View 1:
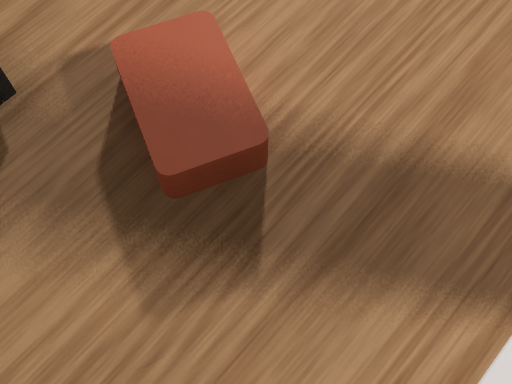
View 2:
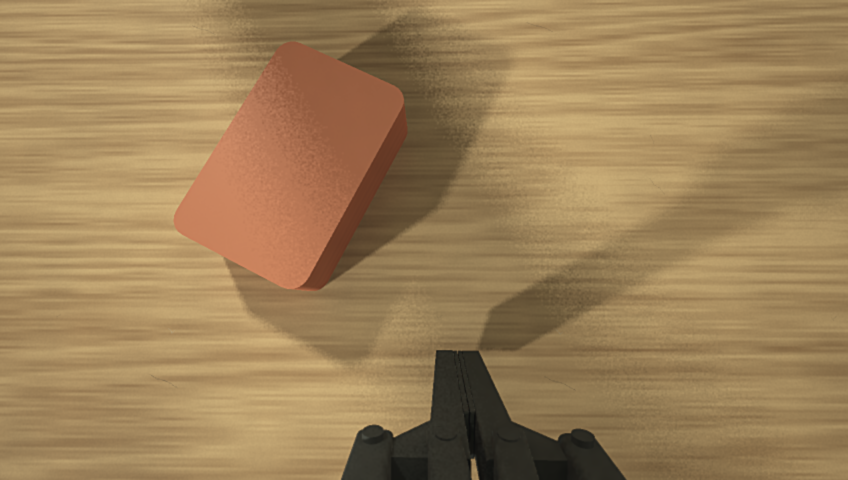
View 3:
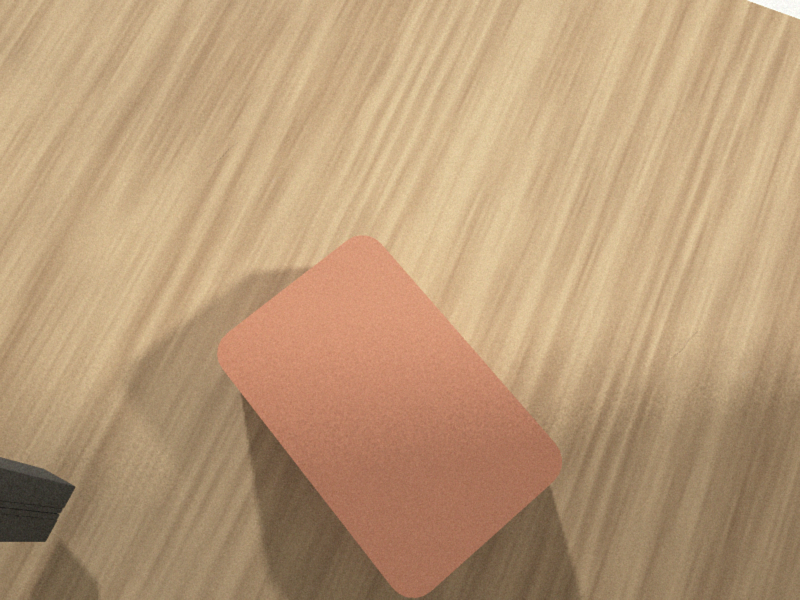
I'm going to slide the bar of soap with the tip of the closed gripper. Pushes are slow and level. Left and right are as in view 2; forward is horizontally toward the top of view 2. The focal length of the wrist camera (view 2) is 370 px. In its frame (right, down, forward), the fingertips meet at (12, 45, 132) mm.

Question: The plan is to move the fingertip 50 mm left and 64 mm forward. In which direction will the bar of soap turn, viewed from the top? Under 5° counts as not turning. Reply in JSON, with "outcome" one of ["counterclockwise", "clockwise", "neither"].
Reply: {"outcome": "neither"}

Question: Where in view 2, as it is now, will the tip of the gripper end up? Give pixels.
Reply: (327, 194)

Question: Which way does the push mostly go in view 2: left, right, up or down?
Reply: up

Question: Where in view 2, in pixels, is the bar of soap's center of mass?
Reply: (302, 169)
